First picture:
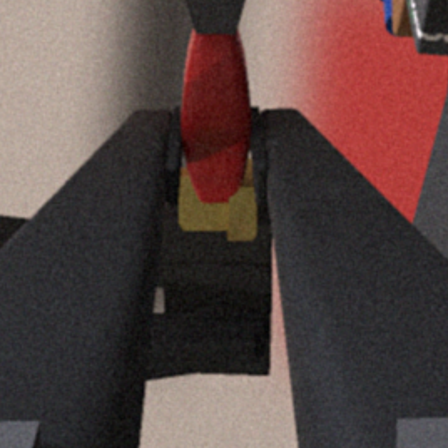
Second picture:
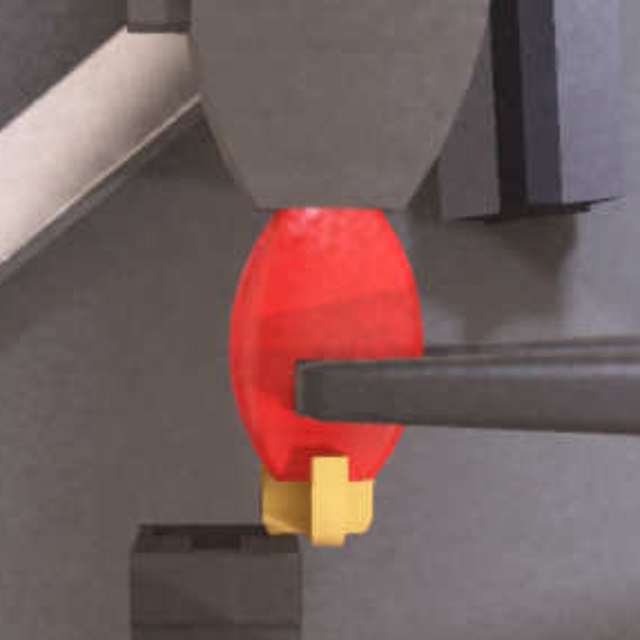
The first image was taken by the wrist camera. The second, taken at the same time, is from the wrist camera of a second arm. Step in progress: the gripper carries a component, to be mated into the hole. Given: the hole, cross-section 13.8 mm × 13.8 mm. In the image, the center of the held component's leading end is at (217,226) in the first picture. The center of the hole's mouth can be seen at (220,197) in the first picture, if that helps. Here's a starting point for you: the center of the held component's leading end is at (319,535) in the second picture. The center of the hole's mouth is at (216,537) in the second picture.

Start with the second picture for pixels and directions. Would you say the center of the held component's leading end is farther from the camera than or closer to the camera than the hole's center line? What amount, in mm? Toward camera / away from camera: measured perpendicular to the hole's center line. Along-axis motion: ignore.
Farther, 0.7 mm
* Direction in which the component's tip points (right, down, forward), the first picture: [0.01, 0.96, 0.29]
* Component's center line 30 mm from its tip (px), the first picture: (215,45)
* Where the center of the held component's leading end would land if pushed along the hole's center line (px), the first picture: (217,226)
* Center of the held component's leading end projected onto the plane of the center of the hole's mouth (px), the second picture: (319,537)
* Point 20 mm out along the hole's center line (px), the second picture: (216,349)
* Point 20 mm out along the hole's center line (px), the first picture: (219,86)

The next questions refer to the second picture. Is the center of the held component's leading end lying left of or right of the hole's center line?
Right
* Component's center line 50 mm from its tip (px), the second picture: (331,35)
